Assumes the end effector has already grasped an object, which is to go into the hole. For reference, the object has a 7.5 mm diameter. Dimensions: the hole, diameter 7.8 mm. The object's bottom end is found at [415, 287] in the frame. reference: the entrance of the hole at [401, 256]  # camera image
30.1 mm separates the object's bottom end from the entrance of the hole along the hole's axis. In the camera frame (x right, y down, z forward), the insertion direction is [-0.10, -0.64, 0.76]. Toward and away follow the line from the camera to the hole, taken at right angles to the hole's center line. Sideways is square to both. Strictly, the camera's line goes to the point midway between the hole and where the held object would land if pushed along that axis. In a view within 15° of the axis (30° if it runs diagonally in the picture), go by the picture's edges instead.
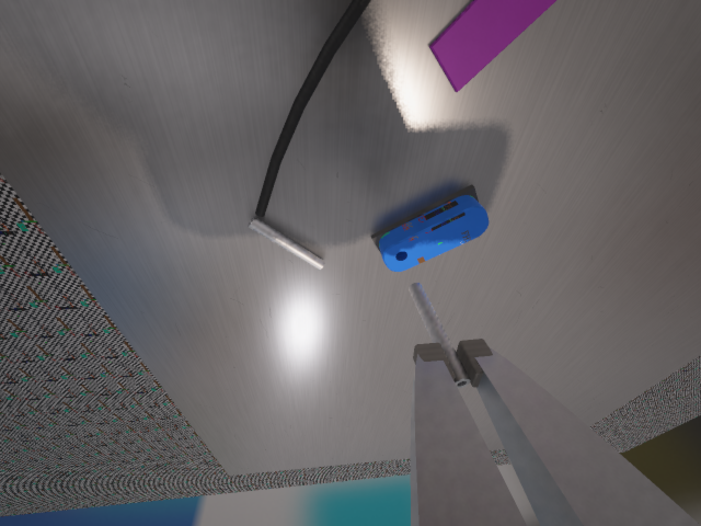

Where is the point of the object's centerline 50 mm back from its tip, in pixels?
[456, 372]
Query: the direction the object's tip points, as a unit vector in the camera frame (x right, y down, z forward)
[-0.16, -0.63, 0.76]
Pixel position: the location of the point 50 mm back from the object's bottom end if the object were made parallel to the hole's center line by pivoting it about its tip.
[448, 373]
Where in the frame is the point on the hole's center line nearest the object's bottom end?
[414, 290]
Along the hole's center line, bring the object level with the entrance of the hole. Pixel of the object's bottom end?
[402, 253]
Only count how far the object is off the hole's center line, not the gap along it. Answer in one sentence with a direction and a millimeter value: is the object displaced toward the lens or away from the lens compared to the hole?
It is displaced 1.8 mm toward the lens.
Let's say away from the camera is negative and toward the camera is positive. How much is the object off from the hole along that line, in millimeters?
+1.8 mm
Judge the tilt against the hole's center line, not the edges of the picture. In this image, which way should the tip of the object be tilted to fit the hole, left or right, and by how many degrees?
Right, 4 degrees
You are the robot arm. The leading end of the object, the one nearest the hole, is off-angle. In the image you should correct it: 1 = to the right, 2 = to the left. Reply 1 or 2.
1
